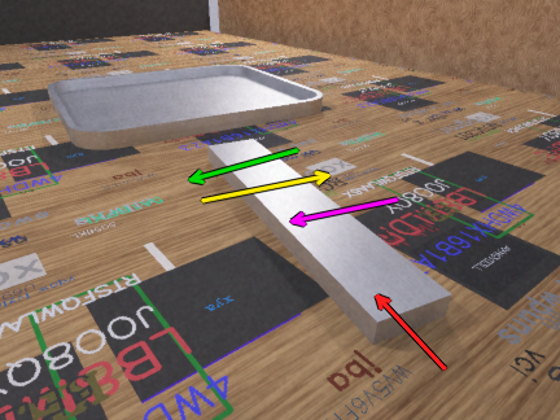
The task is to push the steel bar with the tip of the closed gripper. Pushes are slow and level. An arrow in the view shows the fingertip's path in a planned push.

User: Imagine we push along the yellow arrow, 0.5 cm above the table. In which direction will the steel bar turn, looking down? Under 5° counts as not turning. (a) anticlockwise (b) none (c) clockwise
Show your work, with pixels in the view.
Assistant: The push goes from (203, 200) to (327, 175).
In the view, it goes mostly right.
The center of mass is at (292, 207).
The push's line passes above the center of mass.
Pushing right, above the center of mass, turns it clockwise.
Answer: c
